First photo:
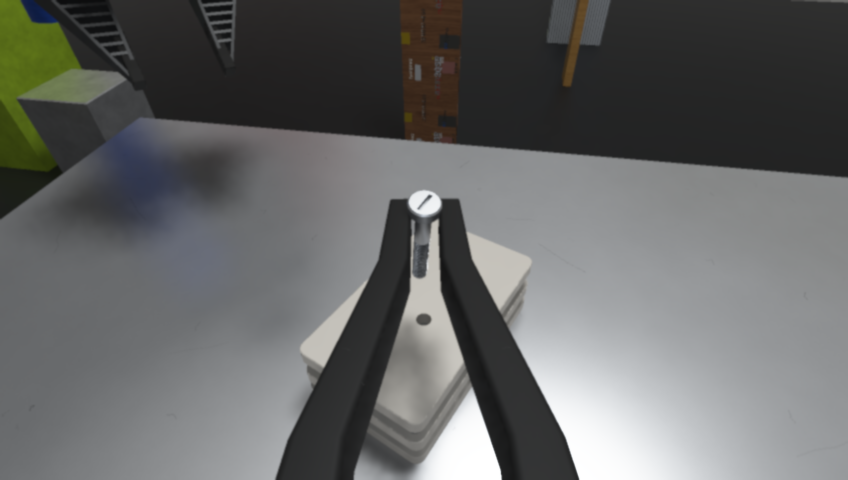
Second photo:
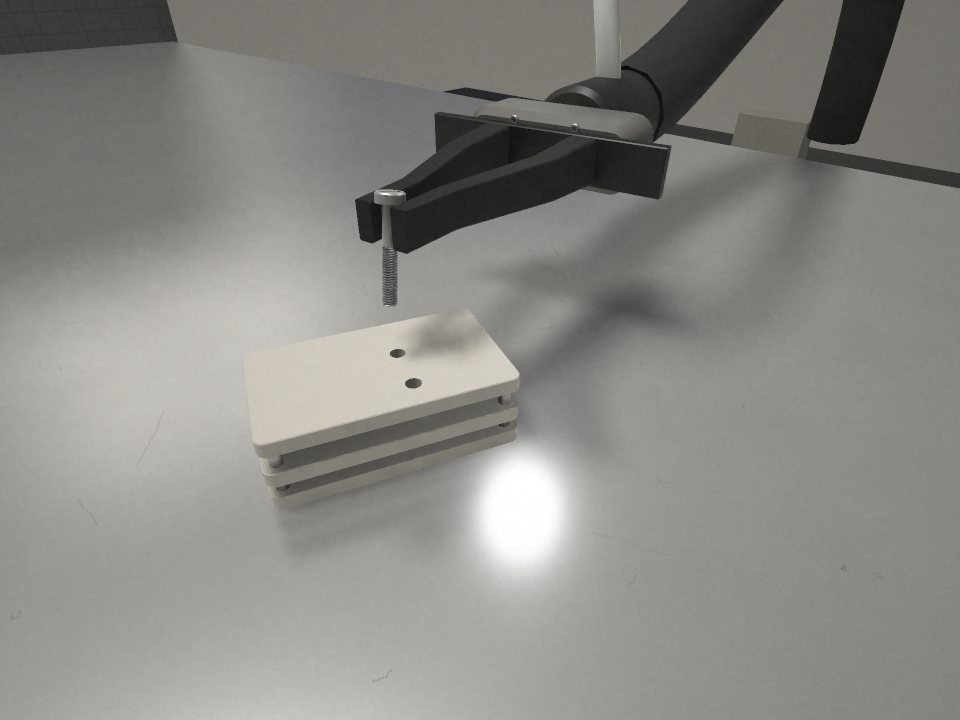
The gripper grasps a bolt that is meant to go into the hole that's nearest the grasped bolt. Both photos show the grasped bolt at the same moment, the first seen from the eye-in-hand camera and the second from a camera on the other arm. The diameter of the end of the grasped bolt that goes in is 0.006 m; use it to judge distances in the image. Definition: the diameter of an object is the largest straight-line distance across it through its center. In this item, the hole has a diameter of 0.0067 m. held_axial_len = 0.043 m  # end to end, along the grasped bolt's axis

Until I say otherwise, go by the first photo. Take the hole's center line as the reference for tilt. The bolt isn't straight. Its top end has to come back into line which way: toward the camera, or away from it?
away

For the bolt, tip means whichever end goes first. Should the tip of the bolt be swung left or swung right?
It should be swung right.

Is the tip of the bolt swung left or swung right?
It's swung left.

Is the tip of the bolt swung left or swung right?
It's swung left.

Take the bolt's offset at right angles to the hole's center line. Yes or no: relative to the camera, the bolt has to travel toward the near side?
Yes

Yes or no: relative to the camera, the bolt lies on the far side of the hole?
Yes

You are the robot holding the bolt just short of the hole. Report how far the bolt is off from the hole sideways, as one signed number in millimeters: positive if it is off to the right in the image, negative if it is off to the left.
-1.5 mm

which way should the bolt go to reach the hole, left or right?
right
